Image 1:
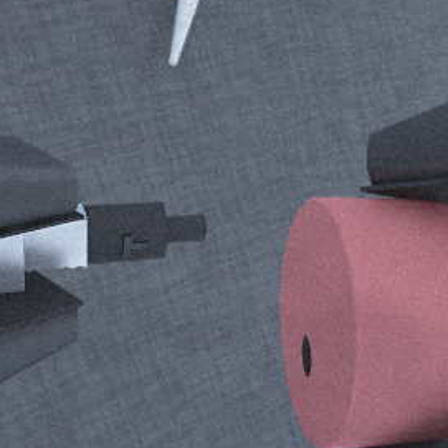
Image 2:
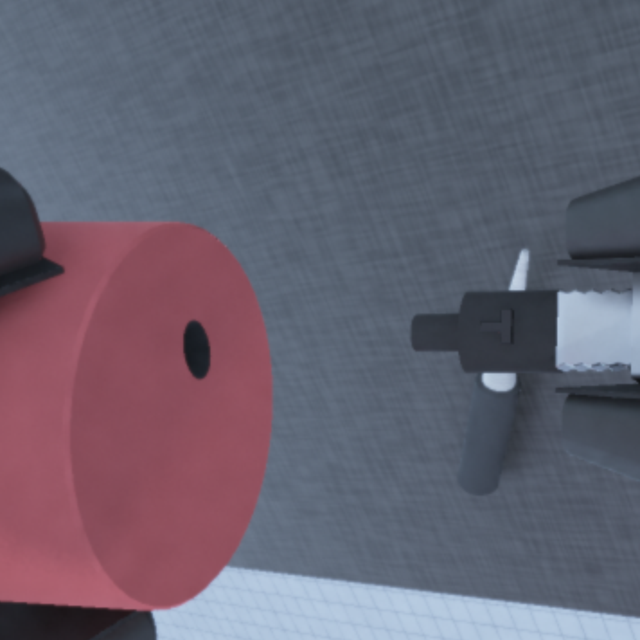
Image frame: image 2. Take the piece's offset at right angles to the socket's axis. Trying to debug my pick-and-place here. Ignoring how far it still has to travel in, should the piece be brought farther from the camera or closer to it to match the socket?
Closer
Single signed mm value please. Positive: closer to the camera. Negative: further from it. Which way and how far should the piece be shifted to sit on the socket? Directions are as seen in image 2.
44
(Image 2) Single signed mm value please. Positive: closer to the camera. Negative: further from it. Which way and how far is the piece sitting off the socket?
-44
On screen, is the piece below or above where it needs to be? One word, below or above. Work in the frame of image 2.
above
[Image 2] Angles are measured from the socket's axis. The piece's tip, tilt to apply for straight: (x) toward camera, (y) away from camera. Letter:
x
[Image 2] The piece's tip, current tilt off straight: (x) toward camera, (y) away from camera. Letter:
y
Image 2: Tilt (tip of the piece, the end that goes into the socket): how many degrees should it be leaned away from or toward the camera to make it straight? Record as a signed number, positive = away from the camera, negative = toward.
-5°
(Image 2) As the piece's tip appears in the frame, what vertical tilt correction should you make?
Tip tilted up
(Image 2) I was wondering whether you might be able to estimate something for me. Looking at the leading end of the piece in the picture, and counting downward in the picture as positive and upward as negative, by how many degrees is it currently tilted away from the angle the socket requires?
+2°
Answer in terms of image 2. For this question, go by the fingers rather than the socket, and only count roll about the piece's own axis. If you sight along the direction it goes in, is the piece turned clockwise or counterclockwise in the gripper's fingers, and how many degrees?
Clockwise, 9 degrees
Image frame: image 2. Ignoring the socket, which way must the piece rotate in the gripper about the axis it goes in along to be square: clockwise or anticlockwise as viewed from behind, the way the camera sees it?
anticlockwise
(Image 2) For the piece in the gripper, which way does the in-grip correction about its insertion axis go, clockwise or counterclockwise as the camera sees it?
counterclockwise
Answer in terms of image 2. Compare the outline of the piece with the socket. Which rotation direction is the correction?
Counterclockwise
